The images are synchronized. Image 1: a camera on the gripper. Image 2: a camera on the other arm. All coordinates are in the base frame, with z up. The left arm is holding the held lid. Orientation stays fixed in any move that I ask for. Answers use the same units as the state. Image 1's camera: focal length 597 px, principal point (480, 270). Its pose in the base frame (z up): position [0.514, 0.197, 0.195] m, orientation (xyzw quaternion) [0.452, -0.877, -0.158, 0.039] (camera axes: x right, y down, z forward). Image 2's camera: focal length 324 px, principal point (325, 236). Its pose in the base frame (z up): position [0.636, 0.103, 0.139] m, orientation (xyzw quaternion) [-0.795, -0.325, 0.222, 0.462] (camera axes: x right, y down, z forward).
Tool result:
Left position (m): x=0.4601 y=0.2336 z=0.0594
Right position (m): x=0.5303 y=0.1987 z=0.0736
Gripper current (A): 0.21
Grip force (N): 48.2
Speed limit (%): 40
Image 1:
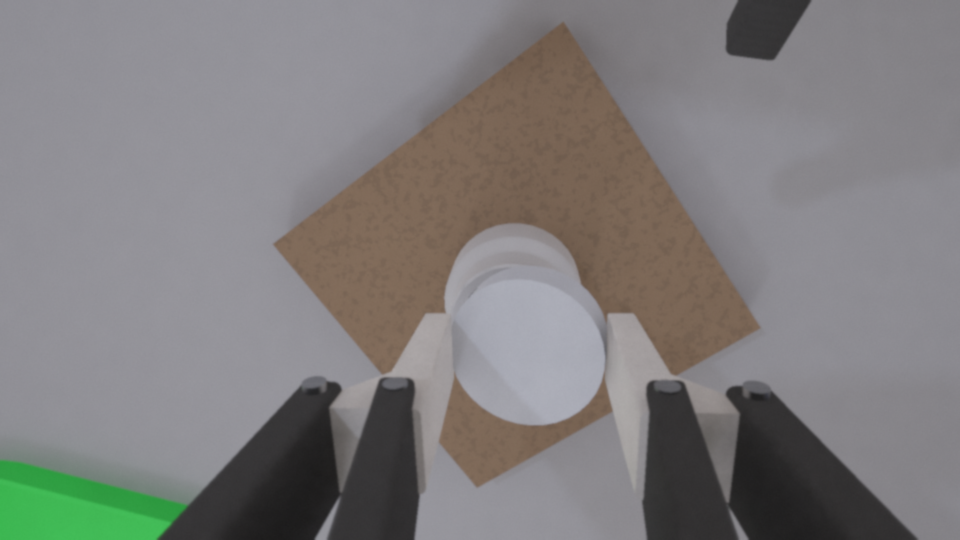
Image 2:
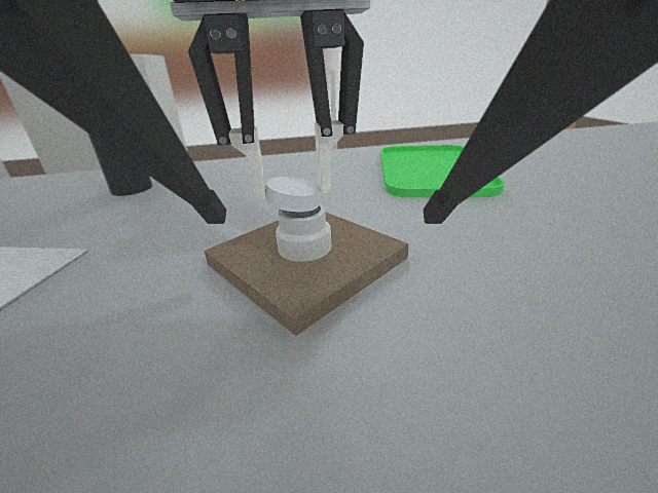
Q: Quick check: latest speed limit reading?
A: 40%

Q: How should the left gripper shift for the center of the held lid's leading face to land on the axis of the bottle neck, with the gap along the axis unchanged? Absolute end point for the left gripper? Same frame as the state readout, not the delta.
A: x=0.4632 y=0.2384 z=0.0594

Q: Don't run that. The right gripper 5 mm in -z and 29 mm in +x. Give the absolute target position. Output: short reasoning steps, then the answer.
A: Now at x=0.5303 y=0.1987 z=0.0736
Move by x=0.0290 y=0.0000 z=-0.0050
x: 0.5303 + 0.0290 = 0.5593
y: 0.1987 + 0.0000 = 0.1987
z: 0.0736 - 0.0050 = 0.0686
Answer: x=0.5593 y=0.1987 z=0.0686
